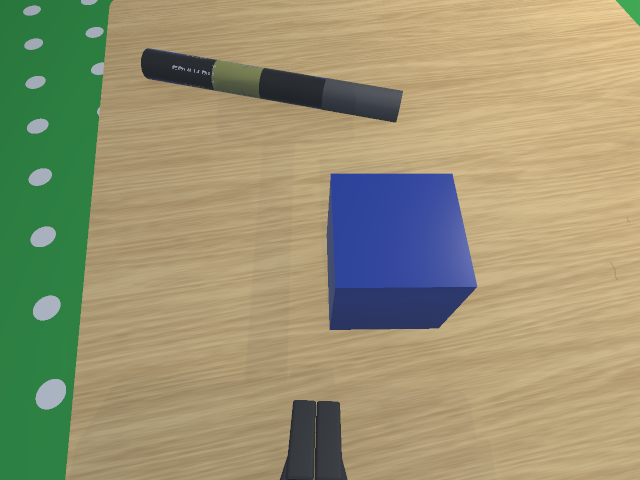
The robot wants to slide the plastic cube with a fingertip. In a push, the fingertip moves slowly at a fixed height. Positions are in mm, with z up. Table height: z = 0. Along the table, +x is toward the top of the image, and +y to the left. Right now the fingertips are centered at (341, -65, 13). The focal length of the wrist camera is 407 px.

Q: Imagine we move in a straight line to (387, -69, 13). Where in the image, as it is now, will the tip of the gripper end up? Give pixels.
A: (326, 282)

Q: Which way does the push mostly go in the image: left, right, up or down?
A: up

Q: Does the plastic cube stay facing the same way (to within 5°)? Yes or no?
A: No

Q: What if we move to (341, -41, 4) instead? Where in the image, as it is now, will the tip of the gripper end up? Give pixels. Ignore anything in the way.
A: (246, 411)

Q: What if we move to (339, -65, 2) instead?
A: (315, 419)

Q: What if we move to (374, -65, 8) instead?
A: (316, 317)
